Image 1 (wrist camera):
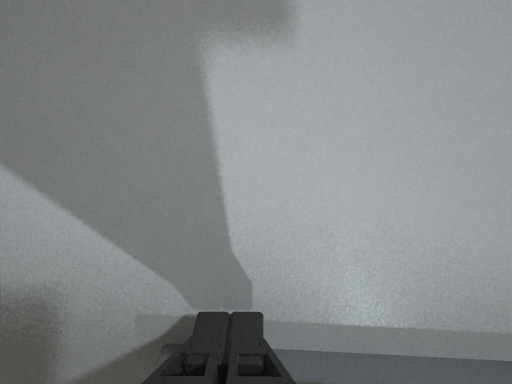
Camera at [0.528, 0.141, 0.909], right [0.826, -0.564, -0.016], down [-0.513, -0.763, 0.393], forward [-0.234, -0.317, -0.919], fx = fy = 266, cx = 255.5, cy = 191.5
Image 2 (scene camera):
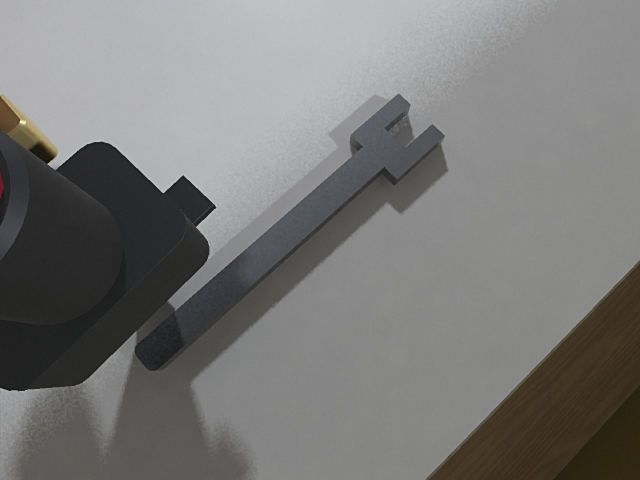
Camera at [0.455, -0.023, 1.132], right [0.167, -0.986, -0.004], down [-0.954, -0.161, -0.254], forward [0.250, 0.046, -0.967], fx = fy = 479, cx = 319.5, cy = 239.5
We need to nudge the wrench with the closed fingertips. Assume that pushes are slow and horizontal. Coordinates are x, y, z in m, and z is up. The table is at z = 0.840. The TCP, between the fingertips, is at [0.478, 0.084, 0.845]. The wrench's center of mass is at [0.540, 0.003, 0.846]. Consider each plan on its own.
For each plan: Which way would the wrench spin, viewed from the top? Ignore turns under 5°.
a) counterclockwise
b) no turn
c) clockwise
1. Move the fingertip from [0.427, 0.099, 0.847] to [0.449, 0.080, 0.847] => b
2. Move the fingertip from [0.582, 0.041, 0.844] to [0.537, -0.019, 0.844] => c
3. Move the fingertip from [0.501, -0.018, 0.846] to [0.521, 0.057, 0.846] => c
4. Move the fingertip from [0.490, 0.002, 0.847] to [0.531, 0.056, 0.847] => c
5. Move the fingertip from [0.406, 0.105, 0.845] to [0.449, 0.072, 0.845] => b
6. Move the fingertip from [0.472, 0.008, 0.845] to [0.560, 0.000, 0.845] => b
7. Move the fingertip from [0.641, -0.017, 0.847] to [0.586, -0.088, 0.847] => c
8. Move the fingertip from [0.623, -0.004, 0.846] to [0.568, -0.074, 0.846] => c
